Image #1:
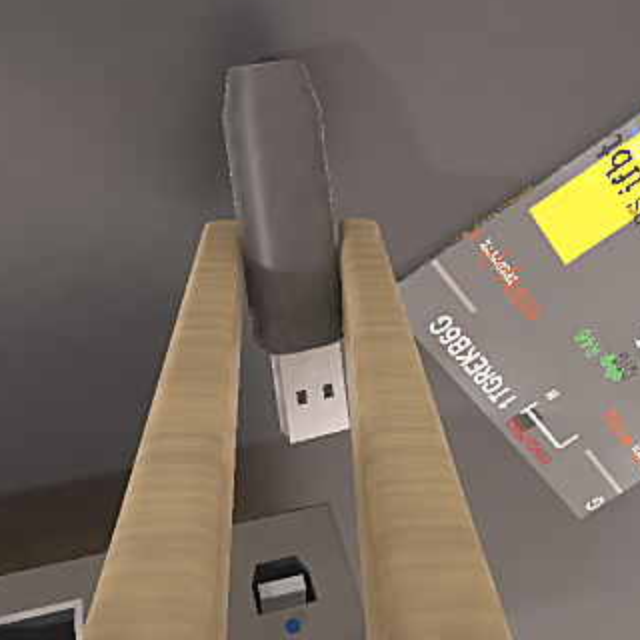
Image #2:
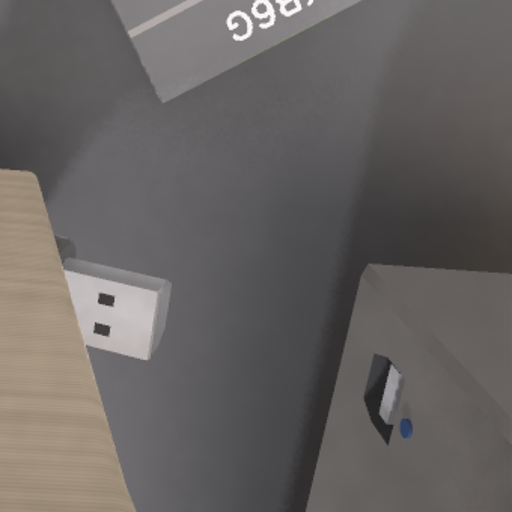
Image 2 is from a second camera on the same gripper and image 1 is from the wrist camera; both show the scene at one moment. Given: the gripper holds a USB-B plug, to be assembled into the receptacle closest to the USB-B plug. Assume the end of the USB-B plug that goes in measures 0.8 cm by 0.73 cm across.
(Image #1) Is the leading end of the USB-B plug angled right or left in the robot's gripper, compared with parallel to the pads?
Right
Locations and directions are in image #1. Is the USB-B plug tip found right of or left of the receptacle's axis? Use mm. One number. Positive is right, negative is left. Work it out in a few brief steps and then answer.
Leading end at [311, 426], receptacle at [281, 583]
Gap along the axis ≈ 24.9 mm
Pushed straight in, it lands at [311, 545]
Its miss has a component of 29.8 px right
Scale that way ≈ 7.03 px/mm
Offset = 29.8 / 7.03 = 4.2 mm
=> +4.2
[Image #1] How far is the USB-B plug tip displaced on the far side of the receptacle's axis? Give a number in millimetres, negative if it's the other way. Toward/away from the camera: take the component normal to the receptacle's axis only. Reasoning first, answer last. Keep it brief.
Image #1: leading end at [311, 426], receptacle at [281, 583]
Image #2: leading end at [161, 315], receptacle at [382, 393]
Let g be the gap along the axis, d the offset away from image #1's camera, and s the offset to the right in image #1
s ≈ 4.2 mm
In image #1 it looks 18.5 mm out along the axis: 0.55 g + 0.83 d - 0.02 s = 18.5
In image #2 it looks 23.0 mm out along the axis: 0.9 g + 0.31 d - 0.3 s = 23.0
Solving: g = 24.9 mm, d = 5.9 mm
=> +5.9
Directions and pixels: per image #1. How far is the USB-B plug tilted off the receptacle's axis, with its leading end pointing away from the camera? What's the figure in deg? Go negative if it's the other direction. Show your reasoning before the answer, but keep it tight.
If it were straight, the USB-B plug would be seen about 42° from end-on
It's seen about 66° from end-on
Its back end leans 66 - 42 = 24° farther from the camera, so its leading end points closer to the camera
=> -24
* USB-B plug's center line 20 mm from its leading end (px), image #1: [292, 278]
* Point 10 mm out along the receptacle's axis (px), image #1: [280, 537]
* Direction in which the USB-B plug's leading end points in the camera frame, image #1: [0.12, 0.98, 0.14]
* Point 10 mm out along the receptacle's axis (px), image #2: [295, 388]
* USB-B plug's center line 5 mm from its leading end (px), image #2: [118, 305]
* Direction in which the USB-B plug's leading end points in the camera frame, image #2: [0.93, 0.18, -0.31]
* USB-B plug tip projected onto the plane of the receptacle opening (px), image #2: [375, 329]
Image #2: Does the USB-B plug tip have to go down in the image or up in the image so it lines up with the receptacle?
Down
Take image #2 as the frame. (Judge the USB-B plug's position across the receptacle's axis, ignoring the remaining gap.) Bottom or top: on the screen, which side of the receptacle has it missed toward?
top
